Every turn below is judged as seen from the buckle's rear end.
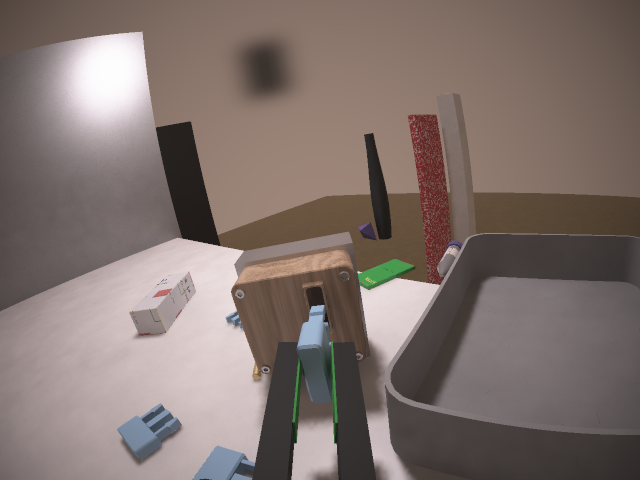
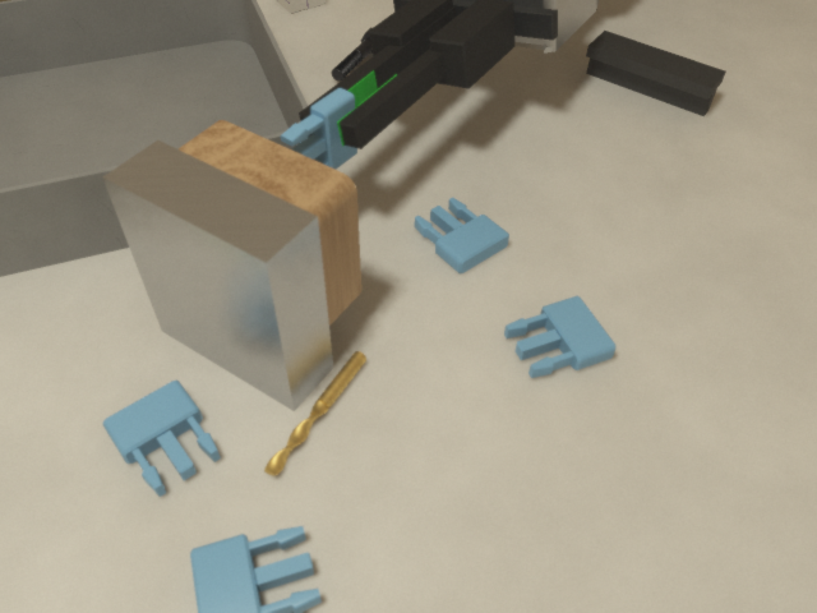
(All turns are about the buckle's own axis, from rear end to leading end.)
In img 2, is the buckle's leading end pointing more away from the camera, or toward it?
Toward
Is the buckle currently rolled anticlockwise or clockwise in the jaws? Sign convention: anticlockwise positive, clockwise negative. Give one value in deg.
10
